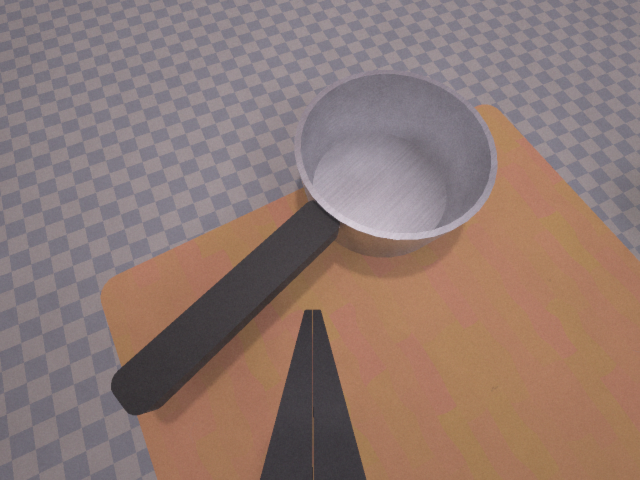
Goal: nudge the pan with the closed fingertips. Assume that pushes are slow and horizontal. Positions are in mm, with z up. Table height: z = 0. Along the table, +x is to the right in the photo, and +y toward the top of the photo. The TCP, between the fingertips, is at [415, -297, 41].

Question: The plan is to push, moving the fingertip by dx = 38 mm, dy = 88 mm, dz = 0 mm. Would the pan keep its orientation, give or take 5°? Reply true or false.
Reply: true
